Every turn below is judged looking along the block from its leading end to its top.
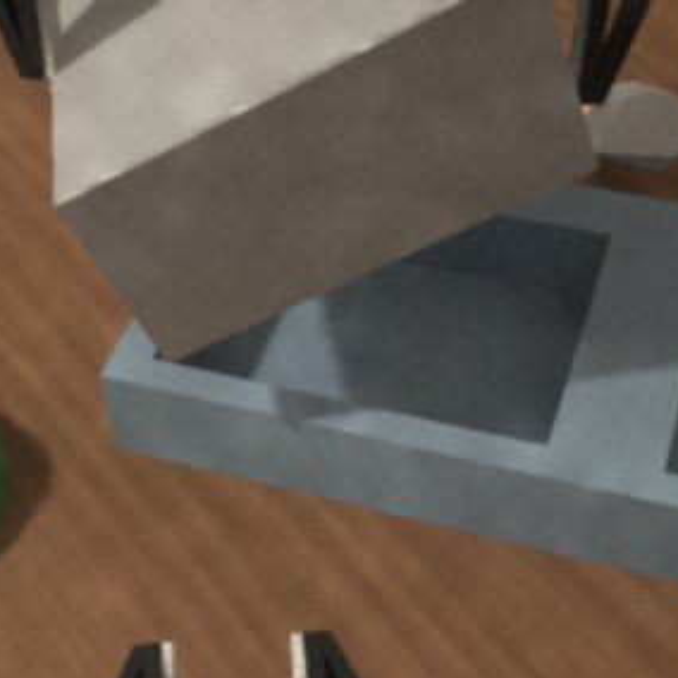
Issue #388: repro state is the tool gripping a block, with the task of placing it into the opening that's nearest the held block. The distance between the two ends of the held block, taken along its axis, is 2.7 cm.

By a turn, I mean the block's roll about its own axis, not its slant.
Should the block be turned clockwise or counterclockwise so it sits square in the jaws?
Counterclockwise
